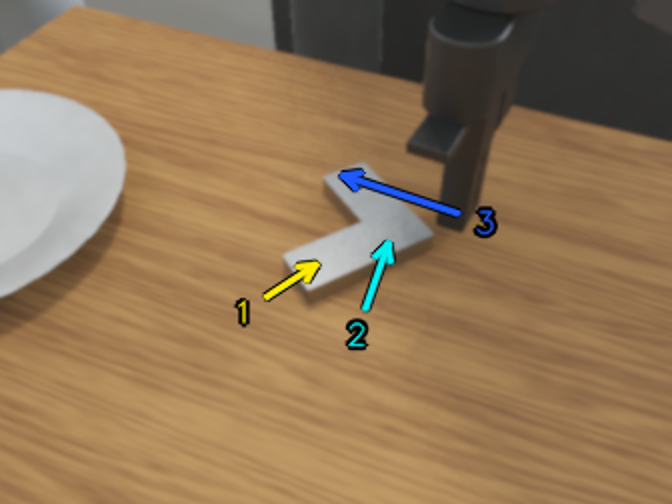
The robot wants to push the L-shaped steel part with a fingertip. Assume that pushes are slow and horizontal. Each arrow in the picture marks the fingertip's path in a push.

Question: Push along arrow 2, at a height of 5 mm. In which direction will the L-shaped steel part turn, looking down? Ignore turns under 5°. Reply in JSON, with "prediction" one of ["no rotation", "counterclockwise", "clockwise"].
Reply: {"prediction": "counterclockwise"}
